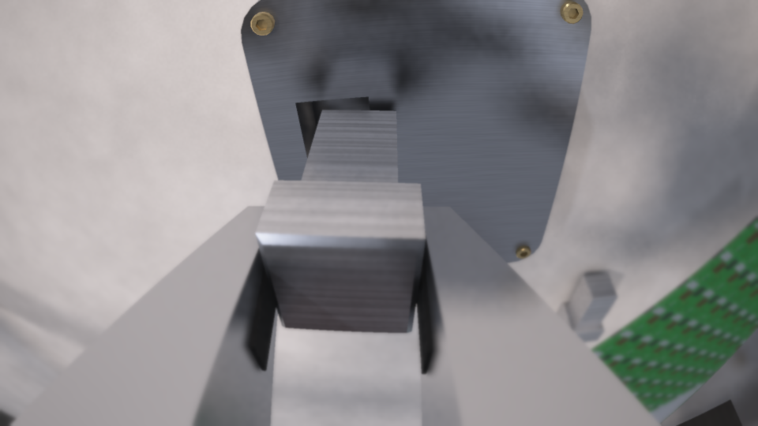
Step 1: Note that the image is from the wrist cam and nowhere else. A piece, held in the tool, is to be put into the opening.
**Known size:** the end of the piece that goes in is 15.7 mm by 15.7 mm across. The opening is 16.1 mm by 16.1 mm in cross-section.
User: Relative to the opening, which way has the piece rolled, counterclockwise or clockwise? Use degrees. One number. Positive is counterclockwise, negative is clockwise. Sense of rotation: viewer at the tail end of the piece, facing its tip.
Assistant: -5
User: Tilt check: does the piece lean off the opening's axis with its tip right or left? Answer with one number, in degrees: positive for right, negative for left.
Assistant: 2
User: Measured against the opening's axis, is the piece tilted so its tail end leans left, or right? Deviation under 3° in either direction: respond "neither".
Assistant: neither
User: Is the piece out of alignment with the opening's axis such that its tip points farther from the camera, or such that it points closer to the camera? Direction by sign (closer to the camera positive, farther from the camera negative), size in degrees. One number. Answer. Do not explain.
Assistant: -2
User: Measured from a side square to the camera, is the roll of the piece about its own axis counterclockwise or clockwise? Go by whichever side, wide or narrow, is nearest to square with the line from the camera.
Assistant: Counterclockwise
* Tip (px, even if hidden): (359, 140)
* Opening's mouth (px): (336, 130)
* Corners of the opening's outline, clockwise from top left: (295, 102), (368, 96), (374, 156), (307, 161)
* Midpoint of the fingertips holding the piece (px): (348, 222)
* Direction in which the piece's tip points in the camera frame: [0.02, -0.66, 0.75]
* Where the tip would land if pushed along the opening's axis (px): (360, 135)
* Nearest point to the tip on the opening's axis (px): (335, 135)
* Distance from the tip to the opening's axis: 5.5 mm
